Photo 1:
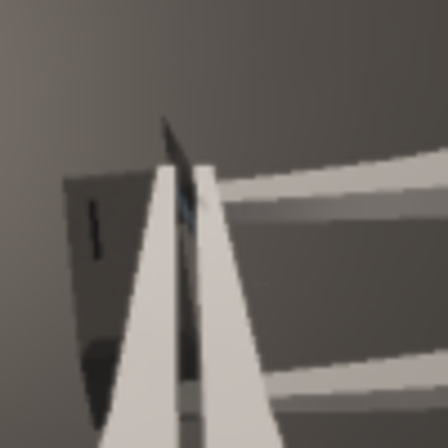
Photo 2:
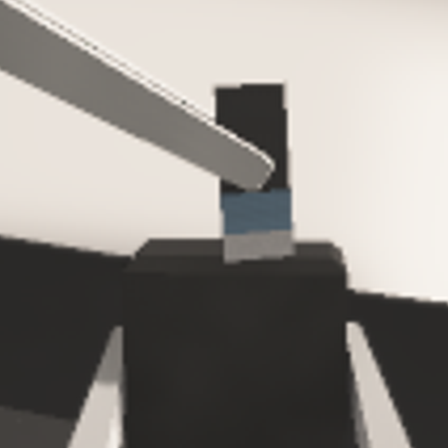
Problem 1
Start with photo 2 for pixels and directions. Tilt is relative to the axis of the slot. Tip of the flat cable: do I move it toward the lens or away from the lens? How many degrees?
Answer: Away from the lens, 3°

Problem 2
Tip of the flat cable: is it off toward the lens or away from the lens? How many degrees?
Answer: Toward the lens, 3°

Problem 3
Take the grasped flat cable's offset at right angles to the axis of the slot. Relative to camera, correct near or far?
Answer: Far

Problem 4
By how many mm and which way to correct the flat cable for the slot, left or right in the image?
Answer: 1.5 mm right

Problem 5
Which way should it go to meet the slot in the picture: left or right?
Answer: Right

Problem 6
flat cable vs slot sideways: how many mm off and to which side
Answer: 1.5 mm, left

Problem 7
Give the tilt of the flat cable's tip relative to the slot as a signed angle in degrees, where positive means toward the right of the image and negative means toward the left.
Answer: +3°

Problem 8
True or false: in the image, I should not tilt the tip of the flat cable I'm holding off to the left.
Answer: False
